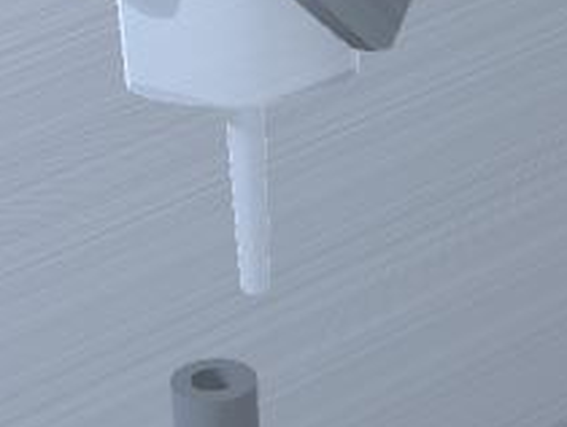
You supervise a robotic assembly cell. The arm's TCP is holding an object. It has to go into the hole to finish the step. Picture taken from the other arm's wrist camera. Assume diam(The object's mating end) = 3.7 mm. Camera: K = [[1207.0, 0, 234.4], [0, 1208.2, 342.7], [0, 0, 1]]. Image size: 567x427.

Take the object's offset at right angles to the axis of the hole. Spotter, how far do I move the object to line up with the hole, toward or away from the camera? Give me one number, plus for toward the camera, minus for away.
+15.1 mm

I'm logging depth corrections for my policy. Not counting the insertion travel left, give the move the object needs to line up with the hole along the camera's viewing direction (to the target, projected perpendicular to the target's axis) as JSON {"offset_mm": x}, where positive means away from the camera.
{"offset_mm": -15.1}

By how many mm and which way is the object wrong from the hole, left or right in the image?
4.5 mm right

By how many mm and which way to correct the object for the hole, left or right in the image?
4.5 mm left

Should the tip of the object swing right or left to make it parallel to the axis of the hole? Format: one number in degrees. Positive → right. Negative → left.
-1

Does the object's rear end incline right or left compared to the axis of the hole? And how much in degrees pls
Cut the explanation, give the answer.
left, 1°
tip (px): (255, 288)
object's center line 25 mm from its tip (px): (240, 43)
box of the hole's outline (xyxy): [190, 368, 237, 391]
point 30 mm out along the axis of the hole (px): (196, 56)
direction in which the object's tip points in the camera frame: [0.06, 0.89, 0.44]
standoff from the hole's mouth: 2.0 mm
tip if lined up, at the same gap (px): (212, 360)
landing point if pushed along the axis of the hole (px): (256, 305)
